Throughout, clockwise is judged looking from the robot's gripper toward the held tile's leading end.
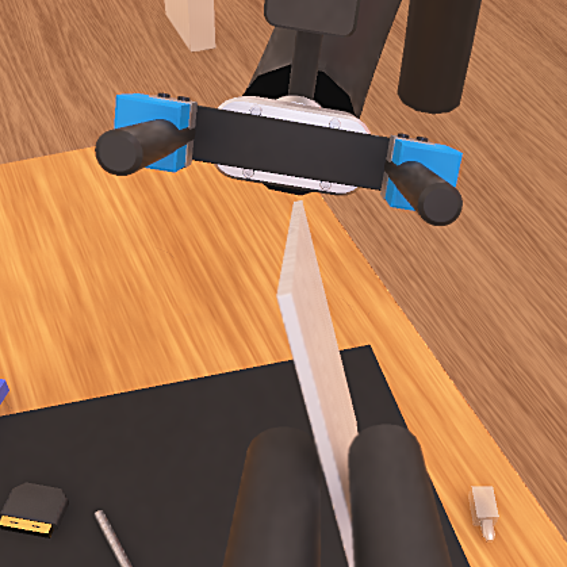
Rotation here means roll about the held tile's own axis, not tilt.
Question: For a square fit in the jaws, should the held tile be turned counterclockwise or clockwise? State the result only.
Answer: clockwise

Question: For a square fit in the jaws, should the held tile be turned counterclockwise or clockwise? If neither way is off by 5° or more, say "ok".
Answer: clockwise
